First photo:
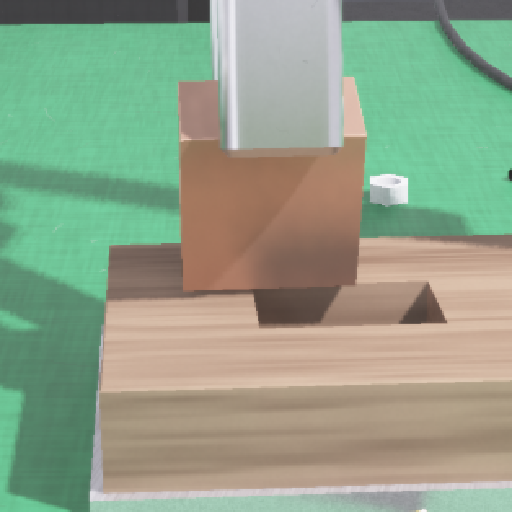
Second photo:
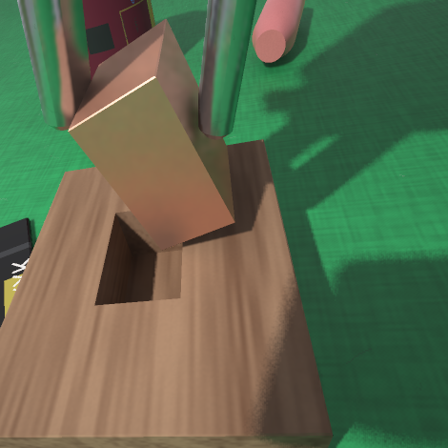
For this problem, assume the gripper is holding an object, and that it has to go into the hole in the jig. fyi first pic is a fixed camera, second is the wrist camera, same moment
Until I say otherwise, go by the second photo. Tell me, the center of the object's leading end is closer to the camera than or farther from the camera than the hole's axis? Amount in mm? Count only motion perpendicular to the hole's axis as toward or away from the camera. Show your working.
The second photo: lower end at [197, 195], hole at [143, 249]
The first photo: lower end at [266, 257], hole at [346, 303]
Let g be the gap along the axis, d the offset away from the second photo's camera, and s the offset to the right in the second photo
s ≈ 16.1 mm
In the second photo it looks 8.4 mm out along the axis: 0.75 g + 0.66 d - 0.08 s = 8.4
In the first photo it looks -14.9 mm across the axis (right is positive): -0.95 d - 0.33 s = -14.9
Solving: g = 4.0 mm, d = 10.1 mm
Answer: farther, 10.1 mm
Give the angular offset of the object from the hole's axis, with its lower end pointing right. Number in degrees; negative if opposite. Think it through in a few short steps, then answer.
Lower end at [197, 195]
30 mm back along its center line: [130, 84]
If it were straight, that would be at [175, 66]
The difference has a component of 47.6 px left
At about 5.16 px/mm, that's 47.6 / 5.16 = 9.2 mm
Its rear end leans asin(9.2 / 30) = 18° that way, so its lower end points right
Answer: 18
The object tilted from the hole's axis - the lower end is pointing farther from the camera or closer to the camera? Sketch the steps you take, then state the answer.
If it were straight, the object would be seen about 54° from end-on
It's seen about 58° from end-on
Its rear end leans 58 - 54 = 4° farther from the camera, so its lower end points closer to the camera
Answer: closer
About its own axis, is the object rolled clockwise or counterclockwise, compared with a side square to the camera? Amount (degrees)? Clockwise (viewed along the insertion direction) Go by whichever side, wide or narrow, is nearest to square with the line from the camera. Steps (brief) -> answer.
Across its lower end, its midline runs from [165, 209] to [231, 181]
Square to the camera, that would run from [166, 215] to [228, 175]
So it's rolled about 18° clockwise
Answer: clockwise, 18 deg
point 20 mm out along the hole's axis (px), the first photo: [348, 196]
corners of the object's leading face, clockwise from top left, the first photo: [180, 228], [344, 224], [356, 286], [182, 291]
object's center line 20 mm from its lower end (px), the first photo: [268, 169]
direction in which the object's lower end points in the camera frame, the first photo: [0.00, 0.81, 0.59]
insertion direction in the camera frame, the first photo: [0.01, 0.95, 0.31]
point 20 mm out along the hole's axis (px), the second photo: [119, 179]
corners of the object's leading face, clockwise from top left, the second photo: [168, 175], [227, 147], [235, 223], [162, 250]
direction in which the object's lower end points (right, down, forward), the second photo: [0.51, 0.58, 0.64]
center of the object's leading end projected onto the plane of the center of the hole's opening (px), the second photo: [199, 208]
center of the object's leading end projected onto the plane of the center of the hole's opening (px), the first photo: [266, 277]
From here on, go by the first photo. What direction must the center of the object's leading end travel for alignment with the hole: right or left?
right
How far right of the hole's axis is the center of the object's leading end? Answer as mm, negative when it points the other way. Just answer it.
-14.5
